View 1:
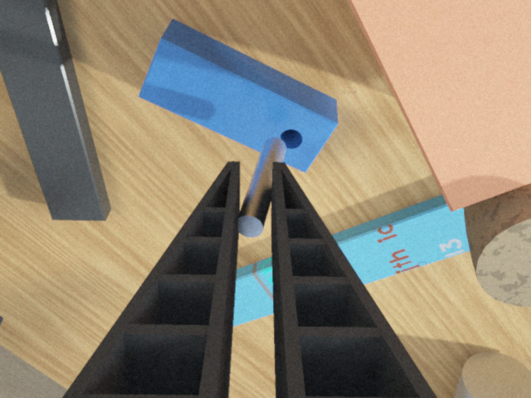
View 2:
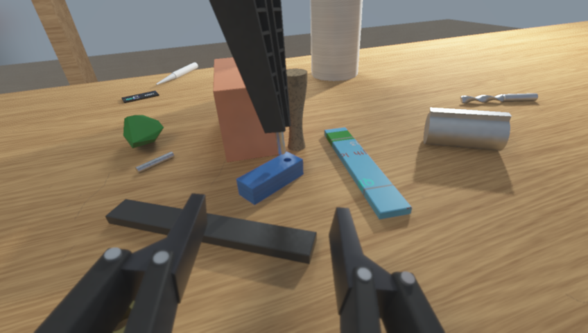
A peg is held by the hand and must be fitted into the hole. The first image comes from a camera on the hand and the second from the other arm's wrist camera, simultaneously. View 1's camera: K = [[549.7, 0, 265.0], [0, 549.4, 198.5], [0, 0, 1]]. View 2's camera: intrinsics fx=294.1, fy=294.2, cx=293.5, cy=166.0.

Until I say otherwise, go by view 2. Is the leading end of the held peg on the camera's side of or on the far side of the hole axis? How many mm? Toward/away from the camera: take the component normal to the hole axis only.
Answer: 2.9 mm to the camera's side

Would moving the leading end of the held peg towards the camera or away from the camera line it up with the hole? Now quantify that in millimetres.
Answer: 2.9 mm away

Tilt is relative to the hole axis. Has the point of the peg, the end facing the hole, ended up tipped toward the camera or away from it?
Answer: Away from it

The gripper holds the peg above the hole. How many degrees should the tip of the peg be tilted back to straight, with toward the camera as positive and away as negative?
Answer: +6°

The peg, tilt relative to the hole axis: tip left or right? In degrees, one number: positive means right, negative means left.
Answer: 3

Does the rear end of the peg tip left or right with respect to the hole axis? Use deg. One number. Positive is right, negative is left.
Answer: -3
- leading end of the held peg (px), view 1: (274, 147)
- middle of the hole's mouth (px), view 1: (291, 139)
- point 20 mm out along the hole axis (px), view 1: (288, 178)
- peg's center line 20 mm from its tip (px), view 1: (261, 188)
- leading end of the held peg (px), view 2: (281, 152)
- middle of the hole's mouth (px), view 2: (287, 159)
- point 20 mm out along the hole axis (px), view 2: (286, 138)
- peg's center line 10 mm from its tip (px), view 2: (280, 142)
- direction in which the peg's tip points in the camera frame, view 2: [0.08, 0.78, 0.62]
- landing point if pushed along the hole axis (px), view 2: (282, 162)
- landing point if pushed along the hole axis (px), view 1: (276, 130)
